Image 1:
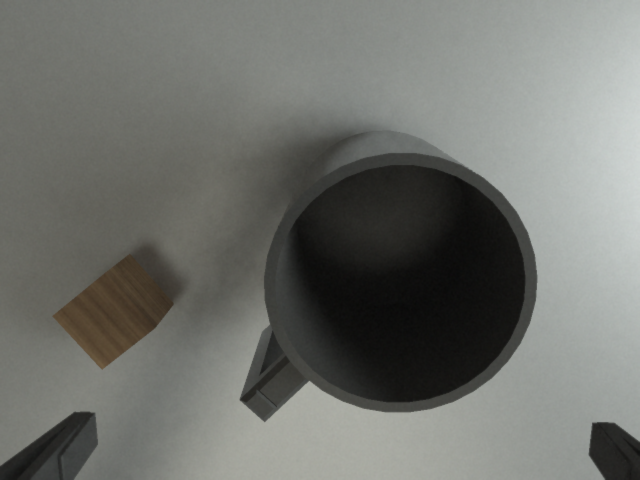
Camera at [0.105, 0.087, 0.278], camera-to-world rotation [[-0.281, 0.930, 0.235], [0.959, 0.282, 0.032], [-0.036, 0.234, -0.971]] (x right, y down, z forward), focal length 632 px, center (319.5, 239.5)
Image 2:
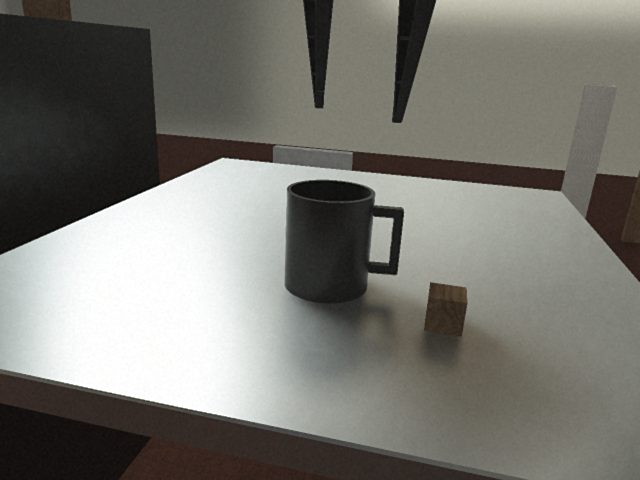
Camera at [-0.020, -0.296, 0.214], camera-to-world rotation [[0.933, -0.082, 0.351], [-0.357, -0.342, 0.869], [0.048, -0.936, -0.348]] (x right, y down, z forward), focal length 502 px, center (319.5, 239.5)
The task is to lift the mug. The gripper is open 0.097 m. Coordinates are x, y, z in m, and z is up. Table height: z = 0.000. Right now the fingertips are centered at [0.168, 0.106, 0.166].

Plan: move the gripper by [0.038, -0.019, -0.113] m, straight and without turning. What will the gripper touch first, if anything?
The mug

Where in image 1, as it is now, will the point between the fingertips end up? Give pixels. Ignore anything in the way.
[264, 348]

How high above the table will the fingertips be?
0.053 m

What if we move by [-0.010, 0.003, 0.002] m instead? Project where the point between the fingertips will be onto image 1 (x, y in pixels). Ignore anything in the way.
[368, 398]

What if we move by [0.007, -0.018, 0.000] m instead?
[243, 436]

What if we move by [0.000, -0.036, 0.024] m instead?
[125, 450]
